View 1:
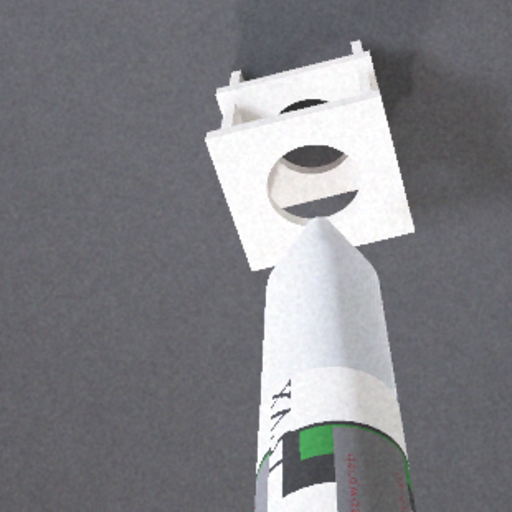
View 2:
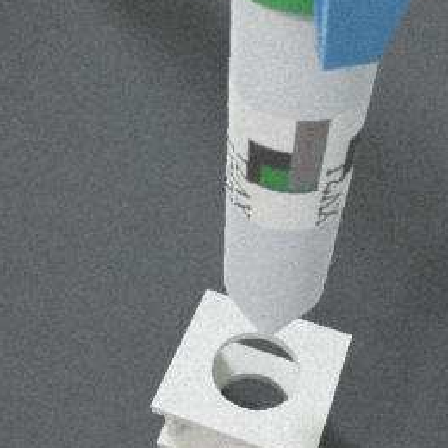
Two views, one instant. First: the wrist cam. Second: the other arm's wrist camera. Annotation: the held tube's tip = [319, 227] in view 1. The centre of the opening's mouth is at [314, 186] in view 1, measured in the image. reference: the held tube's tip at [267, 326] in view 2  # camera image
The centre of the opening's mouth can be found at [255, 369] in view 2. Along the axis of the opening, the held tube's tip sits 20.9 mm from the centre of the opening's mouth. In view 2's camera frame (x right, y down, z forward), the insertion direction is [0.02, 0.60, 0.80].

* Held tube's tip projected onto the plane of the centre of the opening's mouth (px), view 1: [317, 178]
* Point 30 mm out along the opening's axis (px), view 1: [318, 261]
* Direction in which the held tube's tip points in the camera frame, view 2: [0.02, 0.60, 0.80]
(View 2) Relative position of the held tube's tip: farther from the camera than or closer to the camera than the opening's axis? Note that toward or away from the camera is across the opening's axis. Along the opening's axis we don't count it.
Farther
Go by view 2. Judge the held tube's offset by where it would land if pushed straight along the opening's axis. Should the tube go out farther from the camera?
No
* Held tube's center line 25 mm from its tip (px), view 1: [323, 302]
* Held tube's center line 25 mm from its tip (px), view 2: [274, 270]
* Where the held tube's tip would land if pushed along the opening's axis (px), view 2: [262, 364]
